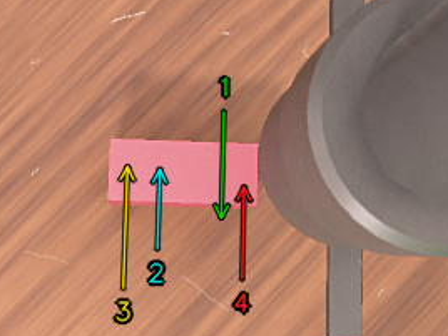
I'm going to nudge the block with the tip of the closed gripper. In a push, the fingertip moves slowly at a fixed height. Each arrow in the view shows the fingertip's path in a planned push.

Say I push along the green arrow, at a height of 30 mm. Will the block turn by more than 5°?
Yes.
